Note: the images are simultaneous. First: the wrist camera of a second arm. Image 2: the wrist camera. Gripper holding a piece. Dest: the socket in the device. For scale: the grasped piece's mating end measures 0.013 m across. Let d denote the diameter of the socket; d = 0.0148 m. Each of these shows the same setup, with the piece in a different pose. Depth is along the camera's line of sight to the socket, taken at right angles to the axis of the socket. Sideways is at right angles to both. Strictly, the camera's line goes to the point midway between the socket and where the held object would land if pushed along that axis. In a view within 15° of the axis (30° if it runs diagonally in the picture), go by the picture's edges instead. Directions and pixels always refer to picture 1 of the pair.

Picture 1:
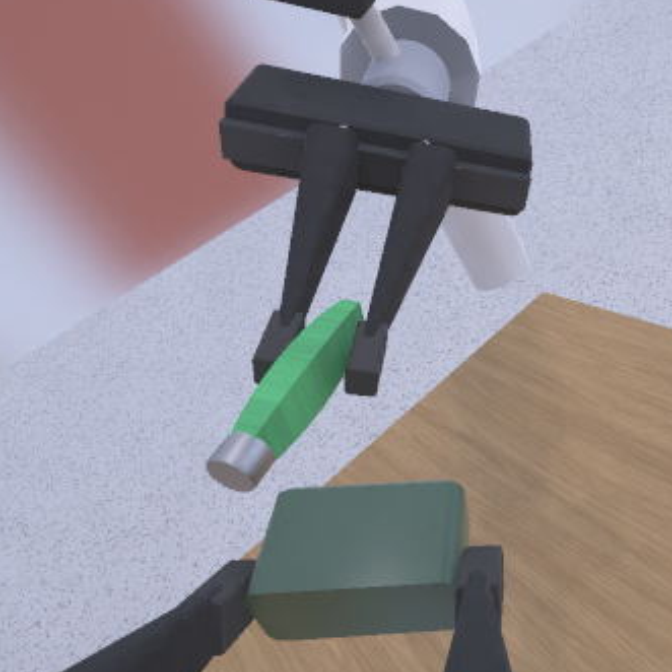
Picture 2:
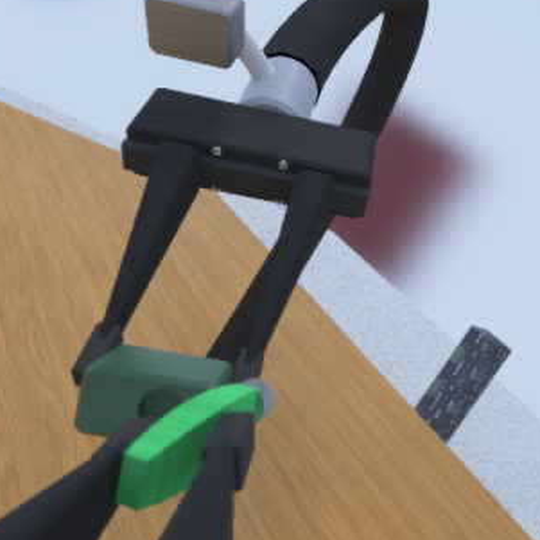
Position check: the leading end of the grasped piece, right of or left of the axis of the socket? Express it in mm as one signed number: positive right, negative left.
-31.2

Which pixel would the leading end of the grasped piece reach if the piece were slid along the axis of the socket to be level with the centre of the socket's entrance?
(225, 488)

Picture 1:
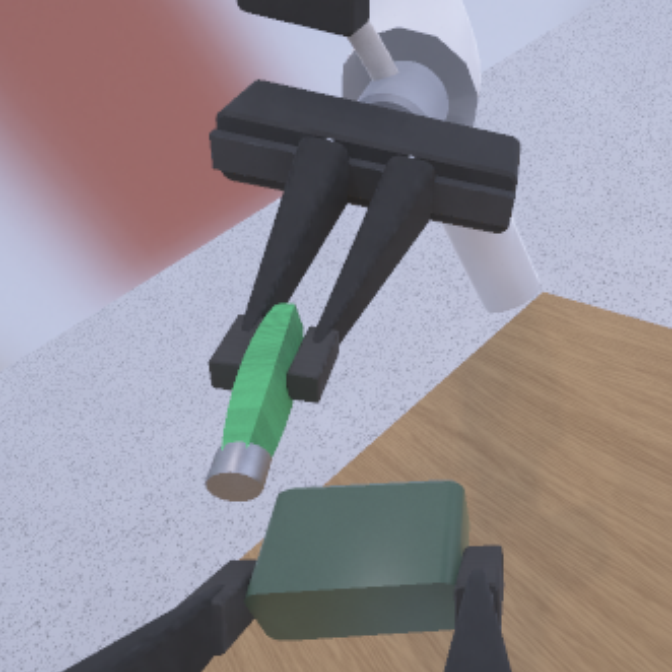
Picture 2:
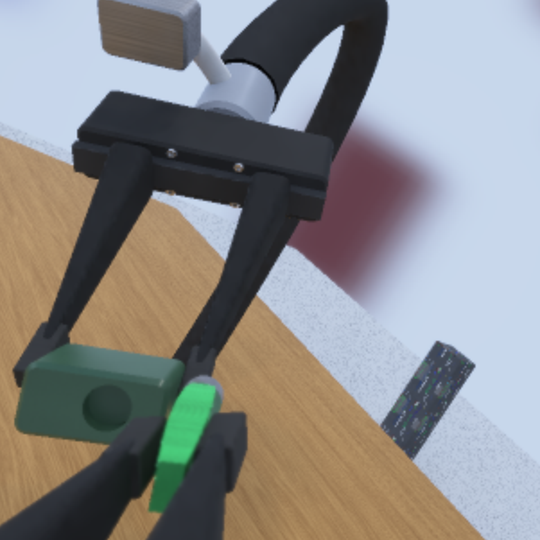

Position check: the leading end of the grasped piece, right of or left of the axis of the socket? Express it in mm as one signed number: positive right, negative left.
-29.5

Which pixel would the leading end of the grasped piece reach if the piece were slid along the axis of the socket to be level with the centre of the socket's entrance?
(232, 492)

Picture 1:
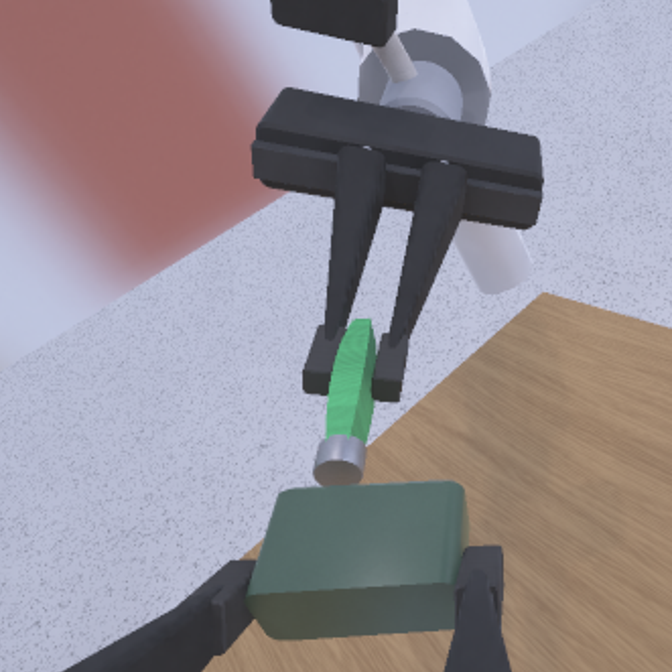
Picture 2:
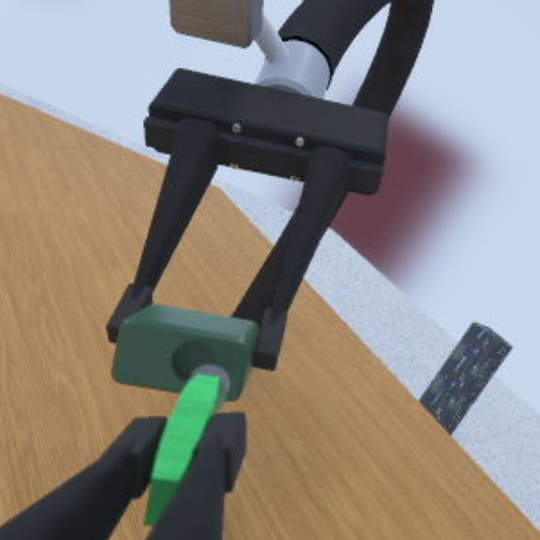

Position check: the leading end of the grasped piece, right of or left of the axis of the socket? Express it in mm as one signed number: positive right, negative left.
-7.1

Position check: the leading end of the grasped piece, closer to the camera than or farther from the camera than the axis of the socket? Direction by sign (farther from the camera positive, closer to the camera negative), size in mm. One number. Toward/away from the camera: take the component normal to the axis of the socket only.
4.6

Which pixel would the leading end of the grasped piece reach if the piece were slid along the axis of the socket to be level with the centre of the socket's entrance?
(329, 512)

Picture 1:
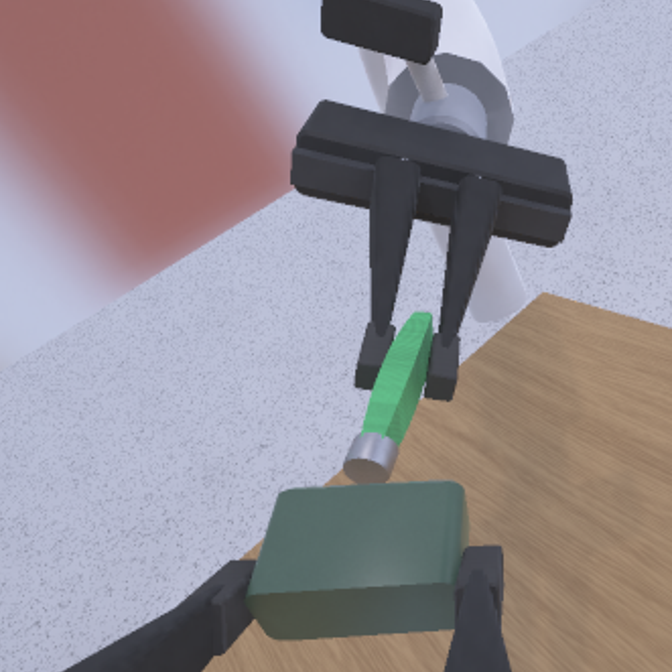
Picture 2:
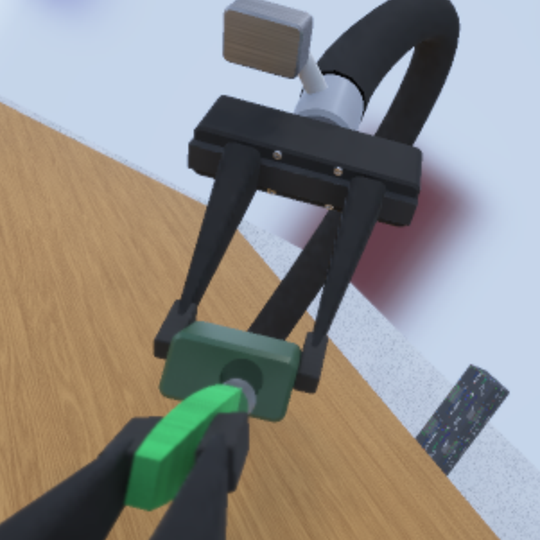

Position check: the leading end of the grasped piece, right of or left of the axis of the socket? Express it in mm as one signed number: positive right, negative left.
-0.3

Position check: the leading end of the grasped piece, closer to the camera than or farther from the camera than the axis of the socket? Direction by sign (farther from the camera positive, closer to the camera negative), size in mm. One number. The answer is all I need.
2.8

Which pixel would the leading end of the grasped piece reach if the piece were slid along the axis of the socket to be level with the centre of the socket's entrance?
(358, 512)

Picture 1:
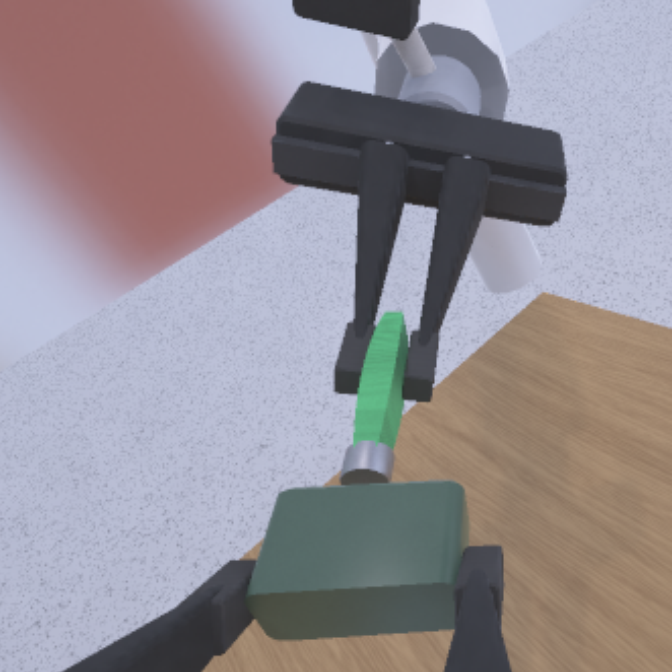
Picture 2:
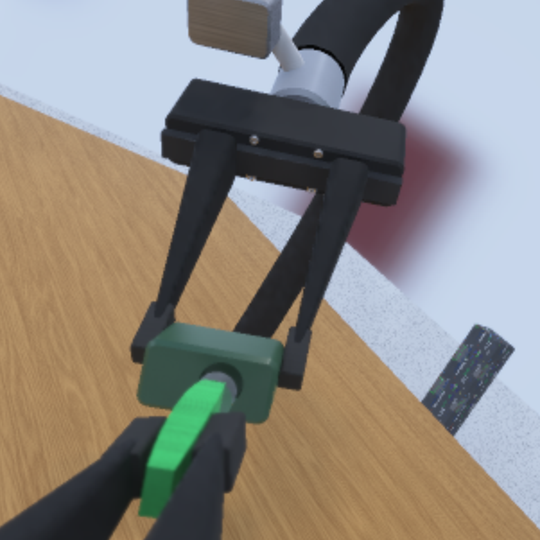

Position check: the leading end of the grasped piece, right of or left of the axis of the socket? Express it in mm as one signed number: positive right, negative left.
0.0

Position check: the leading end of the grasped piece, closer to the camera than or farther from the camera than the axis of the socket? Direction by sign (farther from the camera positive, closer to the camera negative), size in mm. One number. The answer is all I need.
0.0

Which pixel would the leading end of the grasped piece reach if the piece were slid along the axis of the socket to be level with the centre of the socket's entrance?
(360, 506)
